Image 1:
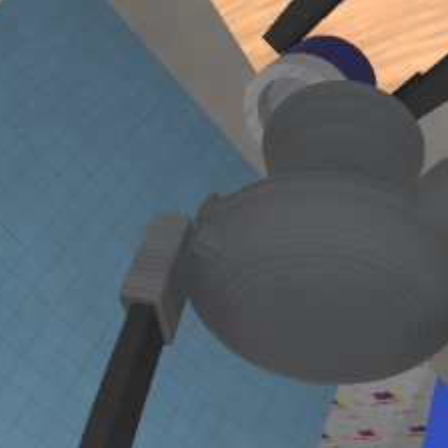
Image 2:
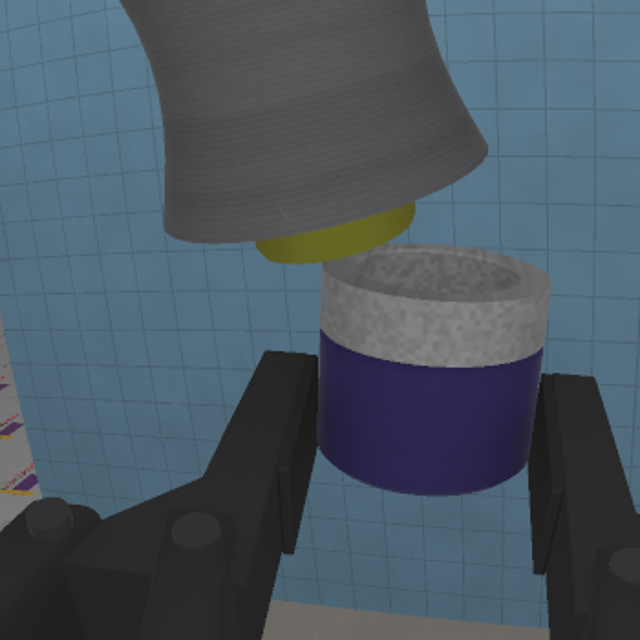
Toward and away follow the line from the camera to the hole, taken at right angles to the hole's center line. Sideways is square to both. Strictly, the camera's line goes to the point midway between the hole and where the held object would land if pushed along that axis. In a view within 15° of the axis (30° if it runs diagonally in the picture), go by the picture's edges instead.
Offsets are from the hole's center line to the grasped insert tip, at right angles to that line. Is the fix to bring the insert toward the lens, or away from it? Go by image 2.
Away from the lens, 10.2 mm.

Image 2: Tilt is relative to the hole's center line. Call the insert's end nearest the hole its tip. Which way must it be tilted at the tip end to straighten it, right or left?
left

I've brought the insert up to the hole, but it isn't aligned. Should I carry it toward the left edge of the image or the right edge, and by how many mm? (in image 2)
The right edge, 11.6 mm

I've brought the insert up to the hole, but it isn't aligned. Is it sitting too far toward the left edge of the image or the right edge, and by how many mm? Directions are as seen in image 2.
The left edge, 11.6 mm

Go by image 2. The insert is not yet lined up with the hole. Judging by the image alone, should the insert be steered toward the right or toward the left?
Toward the right

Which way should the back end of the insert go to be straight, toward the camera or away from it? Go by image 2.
Away from the camera, by 8.1°.
